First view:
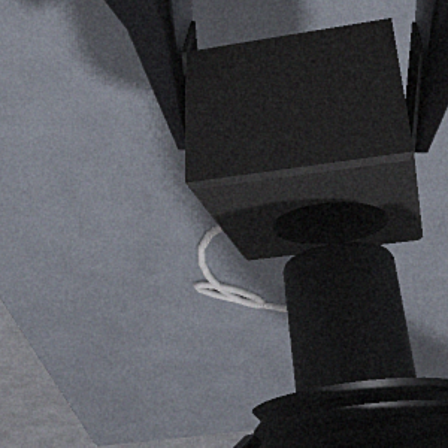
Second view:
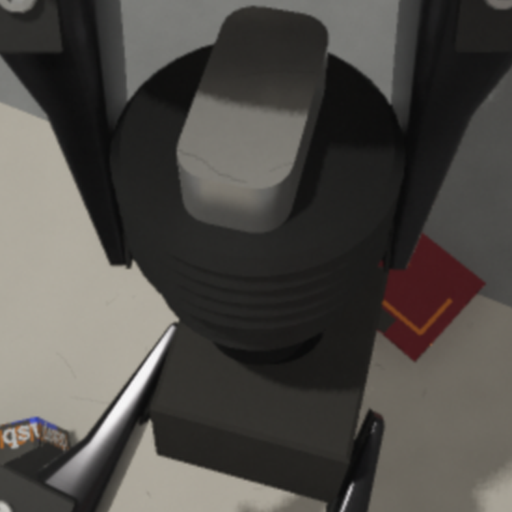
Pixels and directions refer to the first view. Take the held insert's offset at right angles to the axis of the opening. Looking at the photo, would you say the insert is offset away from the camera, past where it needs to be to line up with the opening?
No
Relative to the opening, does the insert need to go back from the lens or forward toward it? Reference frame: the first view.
Back from the lens, 7 mm.
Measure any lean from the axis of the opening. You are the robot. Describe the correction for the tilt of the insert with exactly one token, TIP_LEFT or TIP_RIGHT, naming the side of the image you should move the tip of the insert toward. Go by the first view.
TIP_RIGHT
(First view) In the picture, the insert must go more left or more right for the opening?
More left
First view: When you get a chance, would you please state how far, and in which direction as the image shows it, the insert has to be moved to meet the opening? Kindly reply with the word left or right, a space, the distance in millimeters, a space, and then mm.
left 1 mm
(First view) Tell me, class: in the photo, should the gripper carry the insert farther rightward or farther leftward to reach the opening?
It should carry it farther leftward.
